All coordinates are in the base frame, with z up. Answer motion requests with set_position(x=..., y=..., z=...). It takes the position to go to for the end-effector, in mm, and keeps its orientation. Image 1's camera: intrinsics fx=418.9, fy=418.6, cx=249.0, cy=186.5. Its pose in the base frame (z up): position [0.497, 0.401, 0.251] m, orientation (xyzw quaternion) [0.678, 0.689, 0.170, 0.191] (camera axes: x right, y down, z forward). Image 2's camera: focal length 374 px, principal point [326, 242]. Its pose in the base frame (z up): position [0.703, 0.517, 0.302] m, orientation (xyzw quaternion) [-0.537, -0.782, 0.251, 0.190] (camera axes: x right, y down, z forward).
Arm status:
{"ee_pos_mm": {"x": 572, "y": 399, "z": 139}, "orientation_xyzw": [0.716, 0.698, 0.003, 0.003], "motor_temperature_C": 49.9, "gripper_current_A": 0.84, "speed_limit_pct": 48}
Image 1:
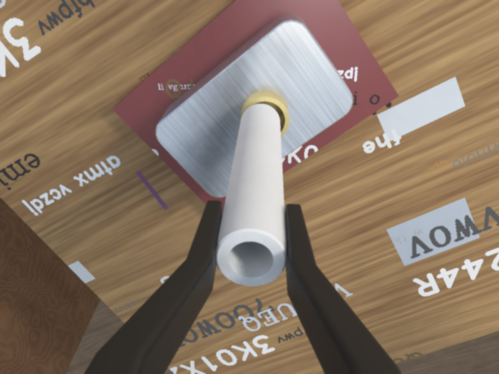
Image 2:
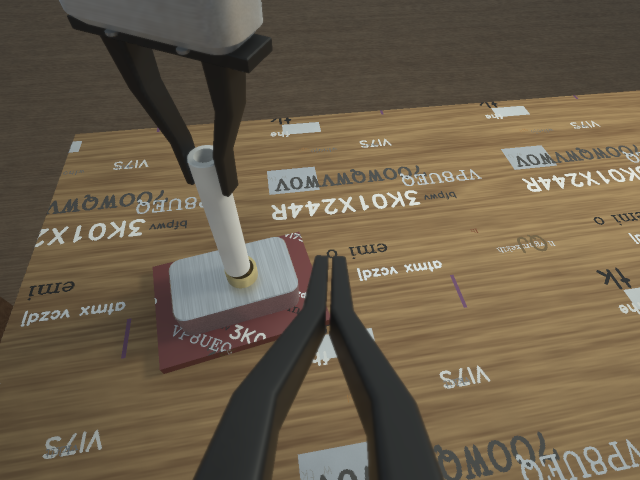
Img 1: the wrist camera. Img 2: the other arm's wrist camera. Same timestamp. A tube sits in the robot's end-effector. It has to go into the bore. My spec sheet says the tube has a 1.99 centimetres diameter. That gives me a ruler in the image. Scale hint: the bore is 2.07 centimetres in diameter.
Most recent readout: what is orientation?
[0.716, 0.698, 0.003, 0.003]

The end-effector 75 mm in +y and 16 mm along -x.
set_position(x=556, y=474, z=139)
